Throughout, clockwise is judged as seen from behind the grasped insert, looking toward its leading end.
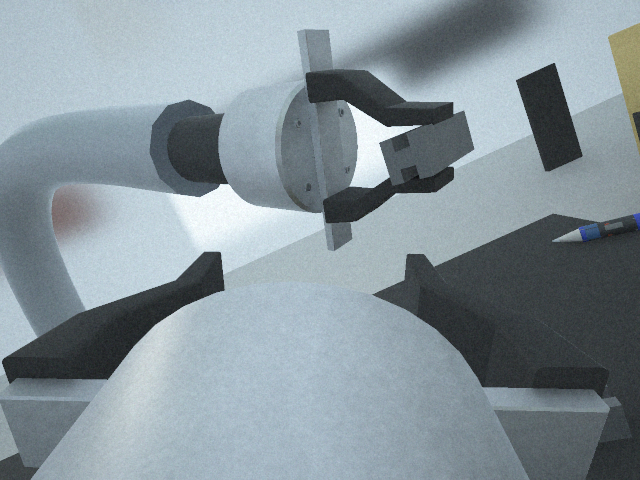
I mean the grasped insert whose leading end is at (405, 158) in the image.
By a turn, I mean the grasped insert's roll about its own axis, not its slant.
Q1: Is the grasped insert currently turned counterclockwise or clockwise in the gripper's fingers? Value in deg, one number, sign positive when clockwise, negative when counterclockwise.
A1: +15
